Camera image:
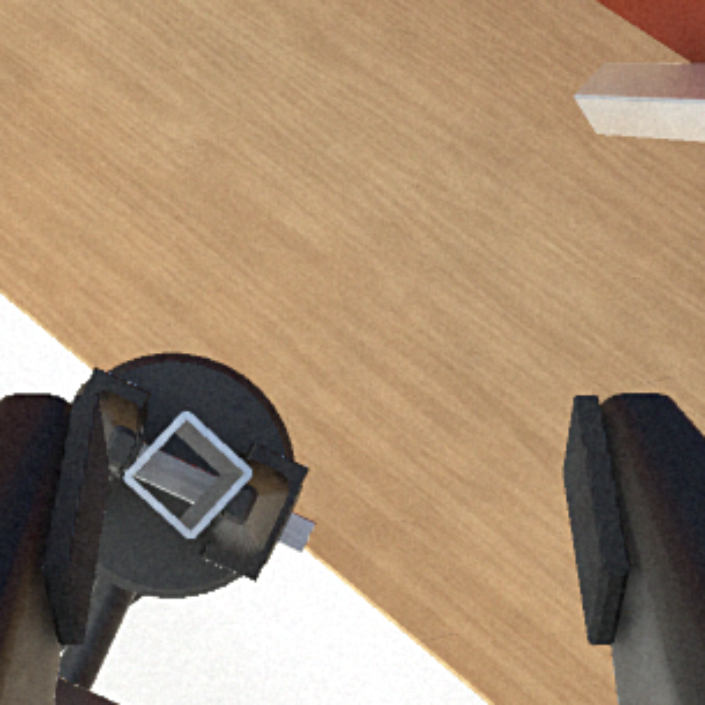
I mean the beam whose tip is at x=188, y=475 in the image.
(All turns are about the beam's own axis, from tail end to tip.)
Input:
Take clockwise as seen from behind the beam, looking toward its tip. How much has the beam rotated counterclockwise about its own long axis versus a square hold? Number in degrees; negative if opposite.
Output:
18
